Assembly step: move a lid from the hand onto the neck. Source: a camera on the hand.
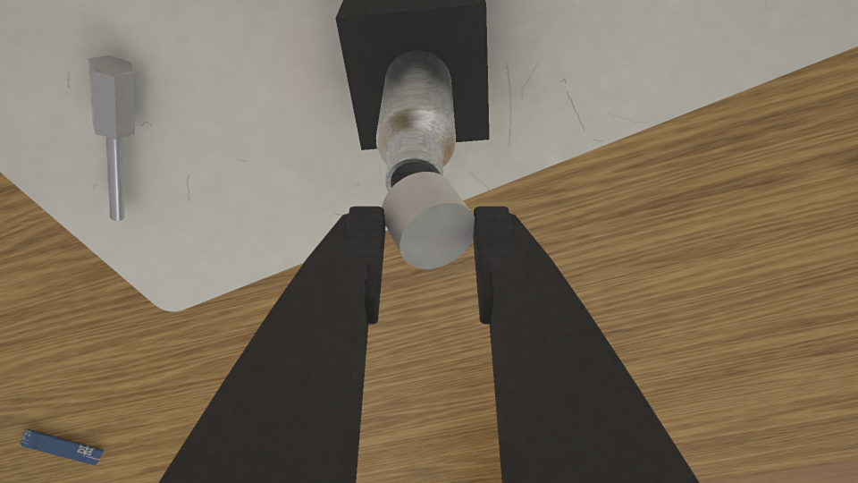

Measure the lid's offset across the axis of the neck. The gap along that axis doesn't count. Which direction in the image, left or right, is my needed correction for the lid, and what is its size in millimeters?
Left, 1 mm

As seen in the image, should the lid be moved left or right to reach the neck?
Left

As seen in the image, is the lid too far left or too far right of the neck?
Too far right

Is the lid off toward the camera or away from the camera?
away from the camera

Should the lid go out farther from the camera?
No

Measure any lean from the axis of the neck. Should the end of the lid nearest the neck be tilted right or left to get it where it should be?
right

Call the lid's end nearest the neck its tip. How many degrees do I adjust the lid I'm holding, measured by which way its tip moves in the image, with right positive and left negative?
22°
